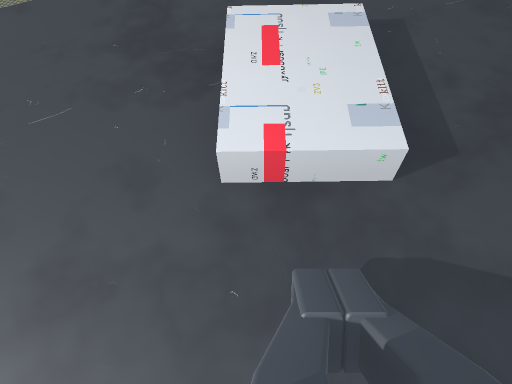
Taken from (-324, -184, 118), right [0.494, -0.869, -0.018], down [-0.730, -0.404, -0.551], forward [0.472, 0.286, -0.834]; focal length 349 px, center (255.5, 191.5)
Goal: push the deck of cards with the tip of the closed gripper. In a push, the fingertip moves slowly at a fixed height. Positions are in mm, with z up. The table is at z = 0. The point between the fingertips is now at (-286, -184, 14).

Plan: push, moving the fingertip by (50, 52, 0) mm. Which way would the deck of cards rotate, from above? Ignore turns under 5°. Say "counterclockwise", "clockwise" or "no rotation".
clockwise

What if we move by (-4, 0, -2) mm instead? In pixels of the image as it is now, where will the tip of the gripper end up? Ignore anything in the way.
(318, 307)

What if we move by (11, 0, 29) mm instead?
(361, 214)
